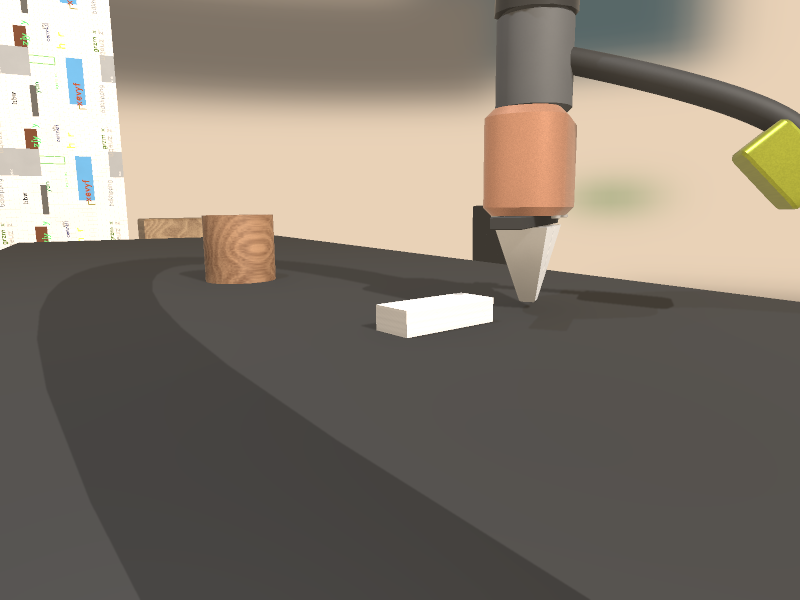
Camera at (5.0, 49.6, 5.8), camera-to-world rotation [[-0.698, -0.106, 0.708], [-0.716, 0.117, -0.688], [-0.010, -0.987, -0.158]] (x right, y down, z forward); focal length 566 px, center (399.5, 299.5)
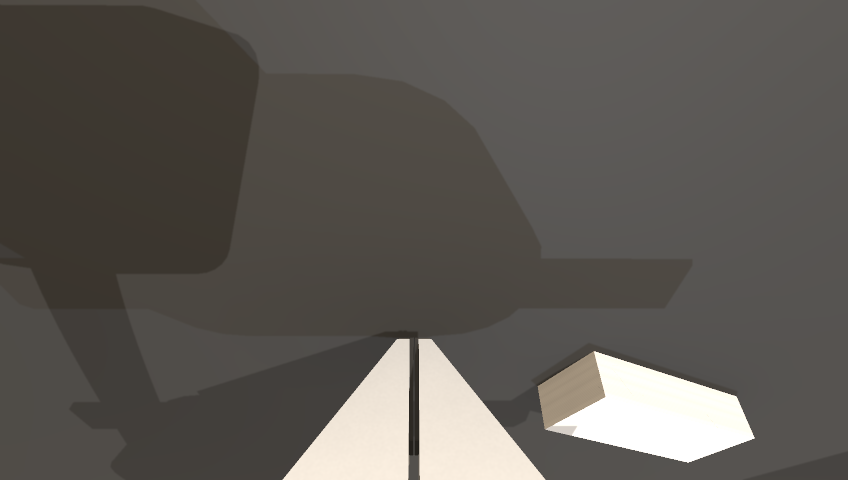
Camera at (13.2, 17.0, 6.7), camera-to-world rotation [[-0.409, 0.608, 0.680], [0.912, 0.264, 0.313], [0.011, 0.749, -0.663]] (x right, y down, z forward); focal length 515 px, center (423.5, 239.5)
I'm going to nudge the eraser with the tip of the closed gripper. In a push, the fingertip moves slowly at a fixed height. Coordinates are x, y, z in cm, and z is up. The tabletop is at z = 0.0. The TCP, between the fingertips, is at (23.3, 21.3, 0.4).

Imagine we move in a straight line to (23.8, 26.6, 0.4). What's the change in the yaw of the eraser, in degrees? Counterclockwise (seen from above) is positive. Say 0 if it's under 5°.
0

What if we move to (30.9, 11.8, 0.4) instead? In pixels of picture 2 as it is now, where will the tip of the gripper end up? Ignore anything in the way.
(0, 404)

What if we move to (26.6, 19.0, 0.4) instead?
(286, 385)
